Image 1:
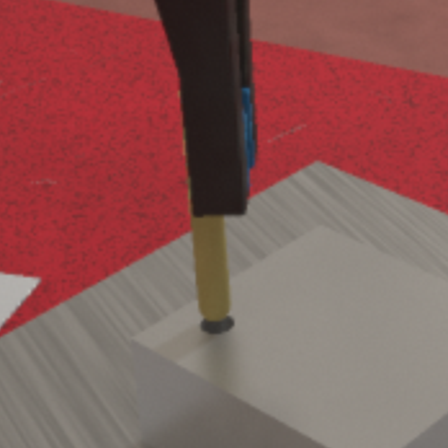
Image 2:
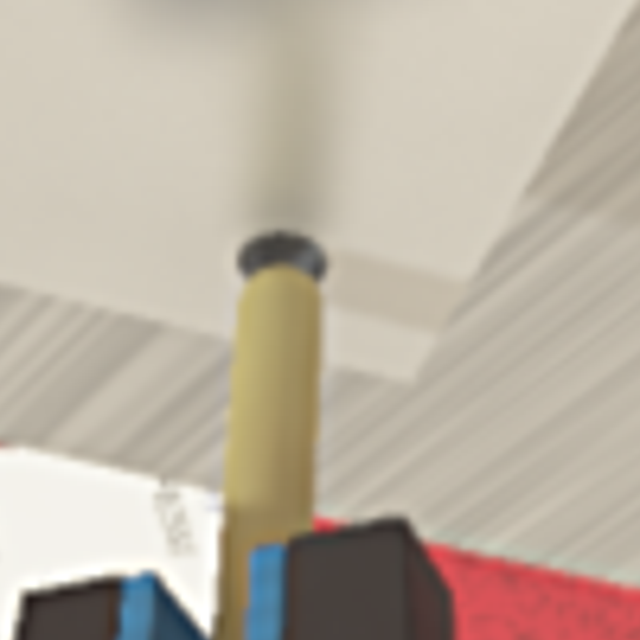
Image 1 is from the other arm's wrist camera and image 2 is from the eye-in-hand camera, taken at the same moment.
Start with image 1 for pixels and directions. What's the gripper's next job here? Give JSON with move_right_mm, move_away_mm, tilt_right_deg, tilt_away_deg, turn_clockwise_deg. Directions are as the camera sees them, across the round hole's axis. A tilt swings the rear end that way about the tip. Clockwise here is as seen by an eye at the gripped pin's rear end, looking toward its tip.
{"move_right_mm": 0.2, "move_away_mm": 0.0, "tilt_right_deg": 0, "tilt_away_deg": 0, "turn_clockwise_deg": 0}
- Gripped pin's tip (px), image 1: (215,318)
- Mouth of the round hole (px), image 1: (217,324)
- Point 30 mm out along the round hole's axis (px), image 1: (205,178)
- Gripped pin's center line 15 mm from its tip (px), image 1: (209,246)
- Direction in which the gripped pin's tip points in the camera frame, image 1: [0.02, 0.93, 0.38]
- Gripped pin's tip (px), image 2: (282,277)
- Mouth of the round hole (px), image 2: (282,263)
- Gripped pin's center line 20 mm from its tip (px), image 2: (267,516)
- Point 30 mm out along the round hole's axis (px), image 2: (259,632)
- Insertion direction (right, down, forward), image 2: [0.00, -0.77, 0.63]
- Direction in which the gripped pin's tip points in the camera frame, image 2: [0.00, -0.78, 0.63]
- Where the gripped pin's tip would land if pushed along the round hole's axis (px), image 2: (283,264)
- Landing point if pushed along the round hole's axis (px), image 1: (216,324)
